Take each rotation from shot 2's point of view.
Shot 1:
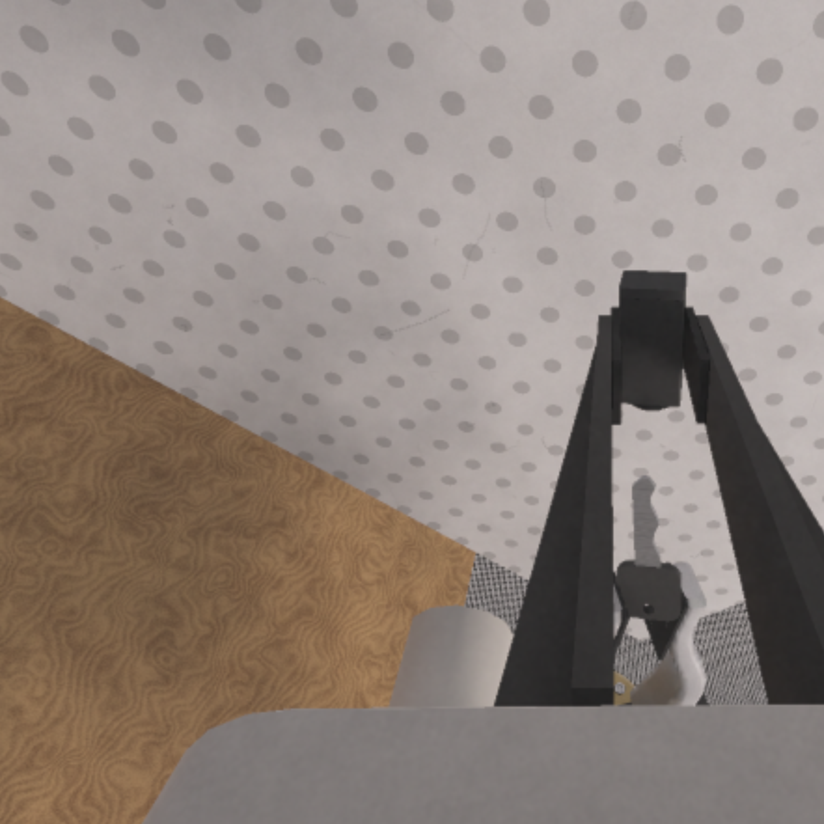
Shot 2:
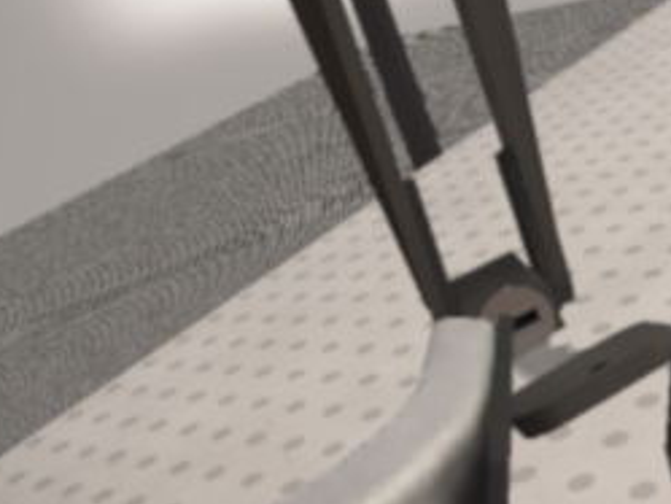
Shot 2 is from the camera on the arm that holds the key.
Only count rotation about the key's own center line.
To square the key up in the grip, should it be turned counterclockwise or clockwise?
clockwise

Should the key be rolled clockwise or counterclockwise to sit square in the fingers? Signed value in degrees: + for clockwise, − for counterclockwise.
+30.8
